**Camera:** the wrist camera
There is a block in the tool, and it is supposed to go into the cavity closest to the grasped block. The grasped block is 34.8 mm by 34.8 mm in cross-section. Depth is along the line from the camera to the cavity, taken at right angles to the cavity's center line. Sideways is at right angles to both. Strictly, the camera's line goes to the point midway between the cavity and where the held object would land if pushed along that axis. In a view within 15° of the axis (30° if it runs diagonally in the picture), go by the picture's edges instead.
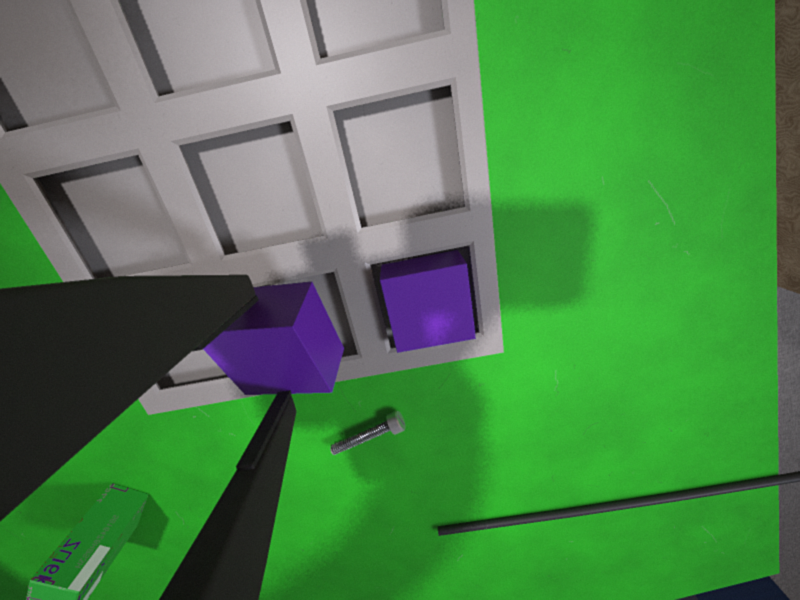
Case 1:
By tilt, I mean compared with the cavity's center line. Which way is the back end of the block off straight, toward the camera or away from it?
Away from the camera, by 20°.

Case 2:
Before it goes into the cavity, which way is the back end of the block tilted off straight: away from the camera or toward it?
The back end is tilted 20° away from the camera.

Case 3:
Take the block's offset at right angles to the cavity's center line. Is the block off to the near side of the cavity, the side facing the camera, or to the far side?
near

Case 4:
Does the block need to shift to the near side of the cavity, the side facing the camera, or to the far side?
far
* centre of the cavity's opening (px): [300, 324]
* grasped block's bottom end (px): [286, 320]
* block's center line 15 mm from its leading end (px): [271, 352]
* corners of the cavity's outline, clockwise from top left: [238, 291], [333, 272], [357, 355], [271, 371]
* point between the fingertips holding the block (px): [269, 348]
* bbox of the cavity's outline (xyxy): [238, 272, 357, 371]
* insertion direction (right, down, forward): [-0.02, -0.40, 0.92]
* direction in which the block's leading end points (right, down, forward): [0.09, -0.68, 0.72]
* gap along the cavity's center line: 23.1 mm
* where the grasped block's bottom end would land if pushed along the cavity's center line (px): [301, 296]
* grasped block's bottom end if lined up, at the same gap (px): [286, 352]
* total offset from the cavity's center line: 14.0 mm
